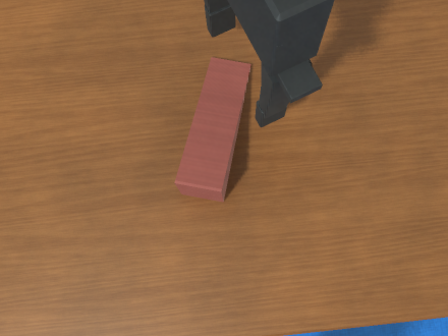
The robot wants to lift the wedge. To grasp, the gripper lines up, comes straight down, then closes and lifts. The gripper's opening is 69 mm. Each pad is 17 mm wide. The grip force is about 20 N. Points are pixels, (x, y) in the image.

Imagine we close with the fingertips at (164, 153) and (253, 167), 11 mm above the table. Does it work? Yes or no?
Yes
